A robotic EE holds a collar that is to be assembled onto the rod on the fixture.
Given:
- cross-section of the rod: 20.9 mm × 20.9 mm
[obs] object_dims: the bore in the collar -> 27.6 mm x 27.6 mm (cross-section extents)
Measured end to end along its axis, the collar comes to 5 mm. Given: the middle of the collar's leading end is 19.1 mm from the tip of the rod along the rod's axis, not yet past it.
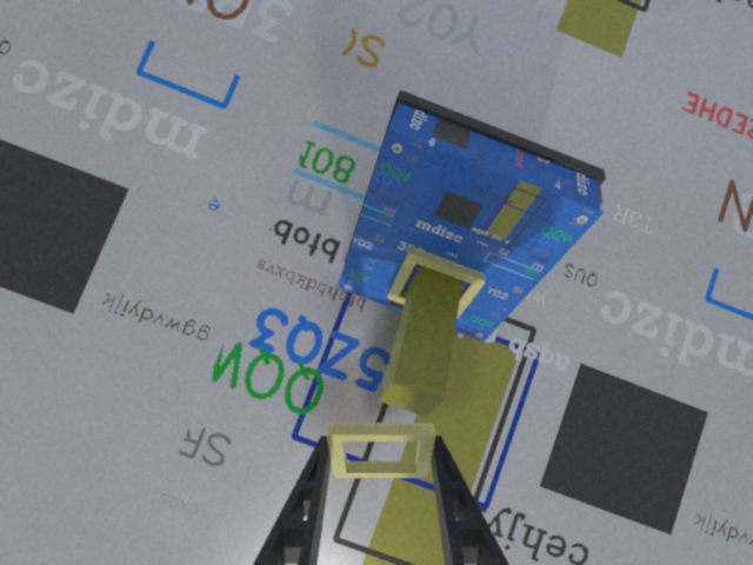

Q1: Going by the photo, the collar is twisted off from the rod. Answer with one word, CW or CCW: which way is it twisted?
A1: CCW

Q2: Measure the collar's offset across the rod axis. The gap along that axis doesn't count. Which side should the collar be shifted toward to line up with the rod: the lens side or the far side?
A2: the lens side

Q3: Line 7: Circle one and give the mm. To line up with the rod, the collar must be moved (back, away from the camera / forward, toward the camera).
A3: Forward, toward the camera, 4.1 mm

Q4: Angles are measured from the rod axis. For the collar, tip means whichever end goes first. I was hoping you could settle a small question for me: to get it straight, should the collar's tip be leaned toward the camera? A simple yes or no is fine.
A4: Yes

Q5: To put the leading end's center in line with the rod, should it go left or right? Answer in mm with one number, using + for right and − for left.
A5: +7.2

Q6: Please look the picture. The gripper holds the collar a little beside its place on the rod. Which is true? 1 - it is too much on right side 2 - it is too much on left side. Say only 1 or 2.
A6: 2

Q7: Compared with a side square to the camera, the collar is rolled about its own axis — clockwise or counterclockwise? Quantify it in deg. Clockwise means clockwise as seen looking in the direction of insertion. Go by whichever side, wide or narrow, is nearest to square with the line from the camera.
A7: 0.0°
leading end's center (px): (381, 446)
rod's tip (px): (410, 399)
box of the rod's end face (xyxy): [379, 380, 444, 417]
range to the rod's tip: 18.1 cm
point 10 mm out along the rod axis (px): (405, 423)
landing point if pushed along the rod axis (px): (392, 399)
